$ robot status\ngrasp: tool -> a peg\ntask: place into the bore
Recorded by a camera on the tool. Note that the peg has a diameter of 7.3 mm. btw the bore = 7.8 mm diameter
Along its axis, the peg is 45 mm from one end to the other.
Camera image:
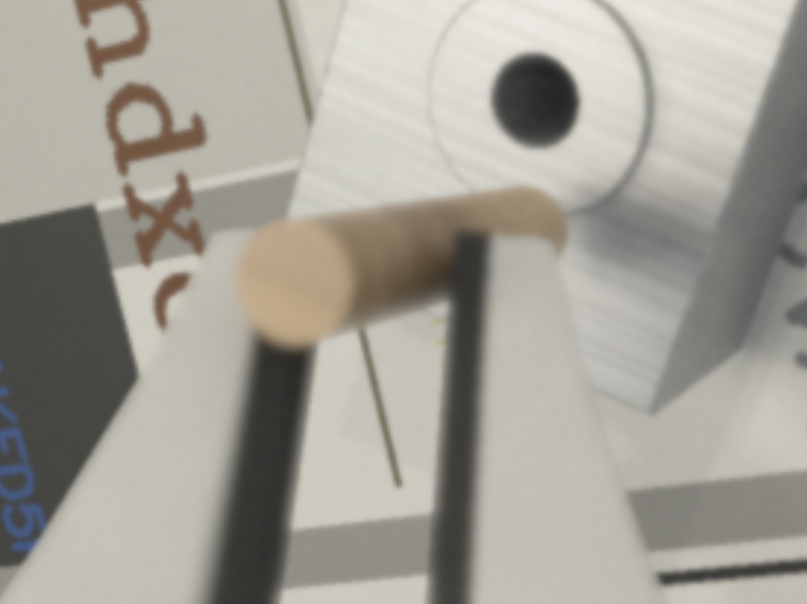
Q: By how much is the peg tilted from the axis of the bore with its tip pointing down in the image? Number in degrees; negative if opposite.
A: 4
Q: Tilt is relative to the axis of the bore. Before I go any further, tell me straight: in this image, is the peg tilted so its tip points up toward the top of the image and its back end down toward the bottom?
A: No
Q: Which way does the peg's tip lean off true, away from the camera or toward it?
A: Away
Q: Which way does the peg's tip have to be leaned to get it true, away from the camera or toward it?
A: Toward
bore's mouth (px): [534, 100]
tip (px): [524, 230]
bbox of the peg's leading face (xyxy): [481, 185, 567, 275]
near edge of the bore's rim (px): [575, 86]
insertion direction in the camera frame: [0.39, -0.22, 0.90]
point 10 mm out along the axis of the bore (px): [485, 113]
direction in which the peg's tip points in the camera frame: [0.28, -0.13, 0.95]
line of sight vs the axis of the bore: 24 degrees
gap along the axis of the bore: 8 mm
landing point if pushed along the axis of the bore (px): [563, 214]
